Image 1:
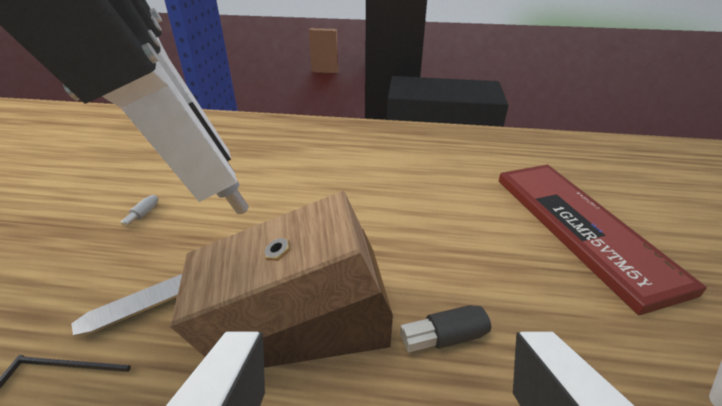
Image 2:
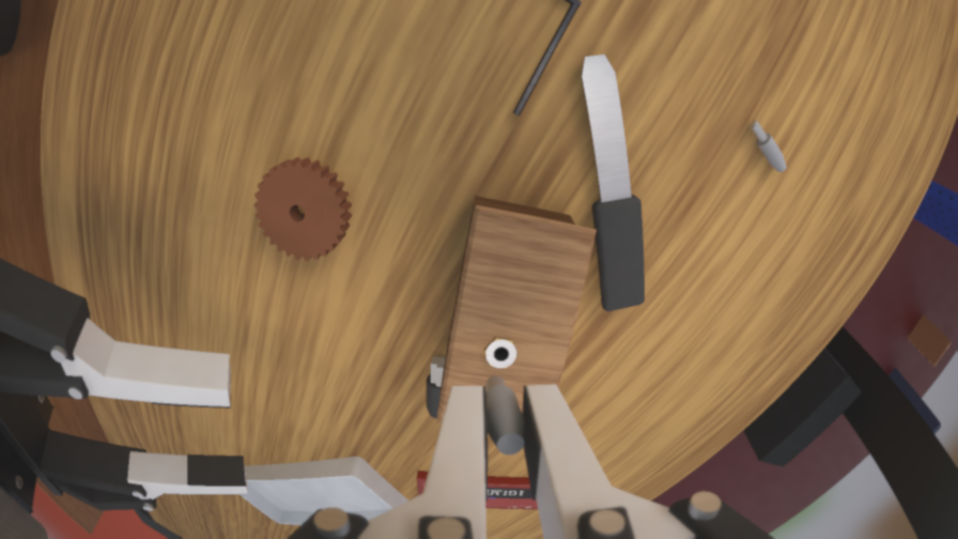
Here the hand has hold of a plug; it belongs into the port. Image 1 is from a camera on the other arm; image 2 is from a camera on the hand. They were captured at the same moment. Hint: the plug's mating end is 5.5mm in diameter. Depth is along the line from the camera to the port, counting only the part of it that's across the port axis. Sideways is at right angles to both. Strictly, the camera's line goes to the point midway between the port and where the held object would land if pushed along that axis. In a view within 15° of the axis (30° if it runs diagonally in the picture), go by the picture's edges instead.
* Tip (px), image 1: (243, 210)
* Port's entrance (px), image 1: (276, 247)
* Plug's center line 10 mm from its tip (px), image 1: (229, 191)
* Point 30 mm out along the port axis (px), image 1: (241, 197)
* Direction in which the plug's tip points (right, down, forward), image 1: [0.34, 0.74, 0.58]
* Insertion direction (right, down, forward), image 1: [0.33, 0.72, 0.61]
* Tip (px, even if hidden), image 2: (494, 382)
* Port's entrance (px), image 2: (501, 354)
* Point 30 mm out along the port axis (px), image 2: (510, 391)
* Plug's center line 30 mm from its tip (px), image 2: (509, 439)
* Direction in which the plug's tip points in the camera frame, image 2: [-0.07, -0.15, 0.99]
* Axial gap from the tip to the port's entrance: 26.8 mm
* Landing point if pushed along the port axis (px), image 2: (489, 350)
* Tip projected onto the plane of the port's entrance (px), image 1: (274, 255)
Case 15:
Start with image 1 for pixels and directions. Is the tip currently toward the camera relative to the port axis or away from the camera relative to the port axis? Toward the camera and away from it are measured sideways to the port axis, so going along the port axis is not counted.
Toward
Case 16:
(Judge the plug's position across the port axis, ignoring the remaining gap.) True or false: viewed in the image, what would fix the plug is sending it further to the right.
True
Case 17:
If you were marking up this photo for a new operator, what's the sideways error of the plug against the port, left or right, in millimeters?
Left, 2.3 mm
